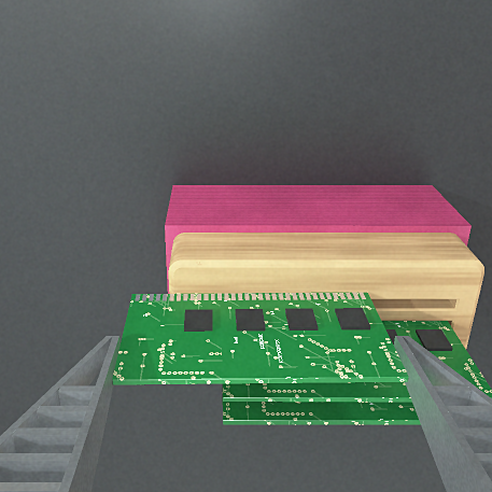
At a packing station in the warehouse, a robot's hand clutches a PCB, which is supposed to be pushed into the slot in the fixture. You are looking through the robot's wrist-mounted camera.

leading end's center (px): [250, 294]
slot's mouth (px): [337, 304]
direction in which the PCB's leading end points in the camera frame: [-0.01, -0.42, 0.91]
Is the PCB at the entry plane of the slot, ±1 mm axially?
yes
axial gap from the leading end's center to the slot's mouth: 0.7 mm
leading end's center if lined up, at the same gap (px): [338, 306]
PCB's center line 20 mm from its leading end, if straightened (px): [254, 336]
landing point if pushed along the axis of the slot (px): [249, 293]
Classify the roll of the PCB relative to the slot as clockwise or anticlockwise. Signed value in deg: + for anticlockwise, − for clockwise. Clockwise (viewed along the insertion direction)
0
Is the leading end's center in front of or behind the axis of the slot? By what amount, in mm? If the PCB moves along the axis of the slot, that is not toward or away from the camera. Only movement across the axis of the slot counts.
10.4 mm in front
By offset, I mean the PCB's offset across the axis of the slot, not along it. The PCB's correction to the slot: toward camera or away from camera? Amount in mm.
Away from camera, 10.4 mm.
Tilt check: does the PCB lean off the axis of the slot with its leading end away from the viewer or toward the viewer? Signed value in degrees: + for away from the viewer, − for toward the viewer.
0
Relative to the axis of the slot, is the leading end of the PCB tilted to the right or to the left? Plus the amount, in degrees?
1° left
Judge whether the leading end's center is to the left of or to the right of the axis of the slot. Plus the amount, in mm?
24.9 mm left
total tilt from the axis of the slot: 1°
